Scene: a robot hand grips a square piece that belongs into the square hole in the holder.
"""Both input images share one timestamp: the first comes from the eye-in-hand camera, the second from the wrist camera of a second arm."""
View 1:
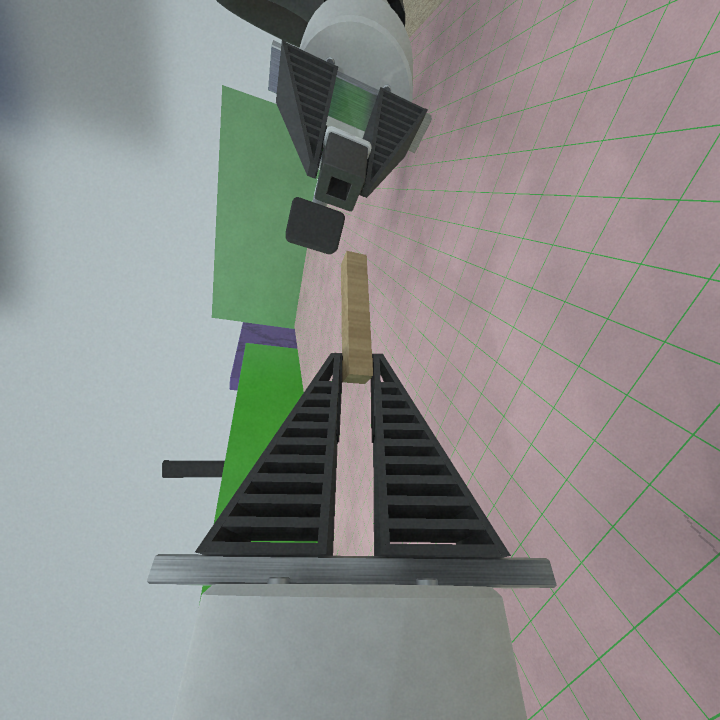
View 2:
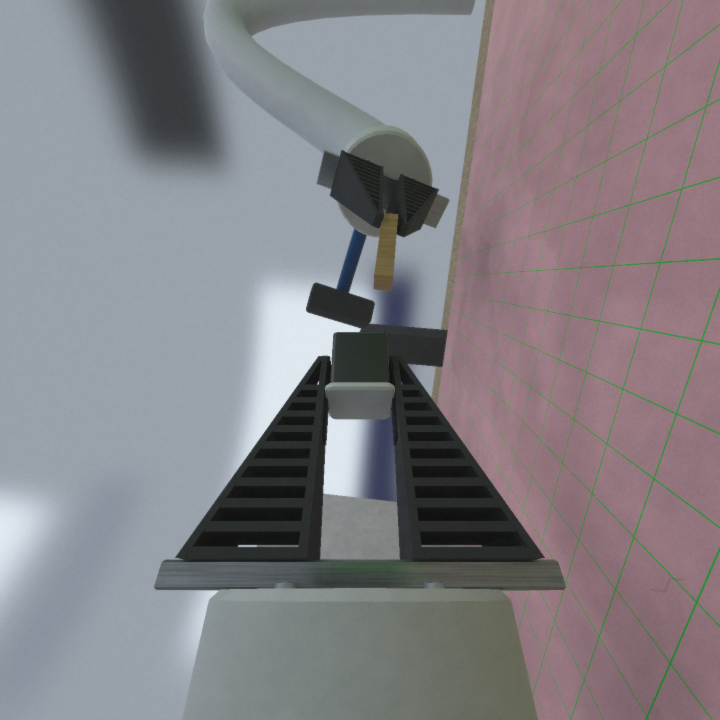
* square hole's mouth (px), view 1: [338, 189]
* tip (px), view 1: [353, 259]
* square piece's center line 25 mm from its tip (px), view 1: [355, 307]
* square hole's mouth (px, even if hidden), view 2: [359, 348]
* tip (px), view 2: [383, 282]
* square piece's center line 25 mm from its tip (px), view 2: [386, 252]
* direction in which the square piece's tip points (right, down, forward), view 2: [-0.11, 0.79, -0.60]
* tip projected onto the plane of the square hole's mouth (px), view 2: [387, 348]
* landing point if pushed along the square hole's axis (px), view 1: [360, 197]
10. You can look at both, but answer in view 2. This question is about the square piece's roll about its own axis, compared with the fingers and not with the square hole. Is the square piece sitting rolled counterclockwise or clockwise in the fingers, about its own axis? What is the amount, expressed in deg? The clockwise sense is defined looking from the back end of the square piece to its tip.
18 deg clockwise
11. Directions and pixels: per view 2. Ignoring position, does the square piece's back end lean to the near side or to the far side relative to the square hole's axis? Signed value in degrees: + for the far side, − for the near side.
1
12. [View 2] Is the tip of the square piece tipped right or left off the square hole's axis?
left
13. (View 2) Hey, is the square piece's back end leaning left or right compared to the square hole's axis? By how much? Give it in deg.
6 deg right
